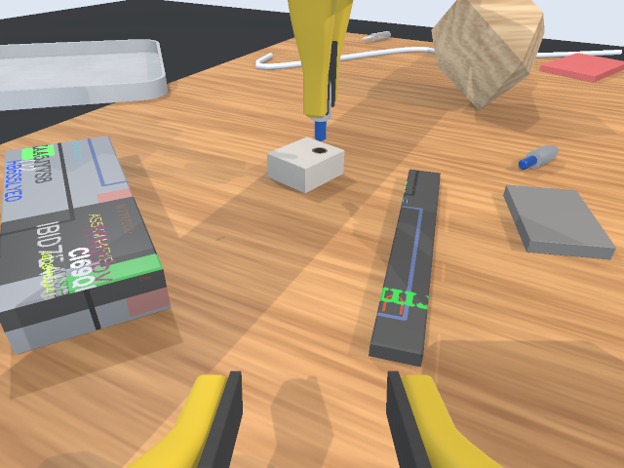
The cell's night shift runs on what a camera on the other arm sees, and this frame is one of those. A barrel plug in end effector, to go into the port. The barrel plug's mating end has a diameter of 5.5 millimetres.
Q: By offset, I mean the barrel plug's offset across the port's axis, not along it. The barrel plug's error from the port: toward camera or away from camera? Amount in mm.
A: Toward camera, 12.4 mm.
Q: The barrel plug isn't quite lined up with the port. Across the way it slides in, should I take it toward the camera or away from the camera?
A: away
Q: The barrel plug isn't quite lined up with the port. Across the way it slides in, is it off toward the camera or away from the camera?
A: toward
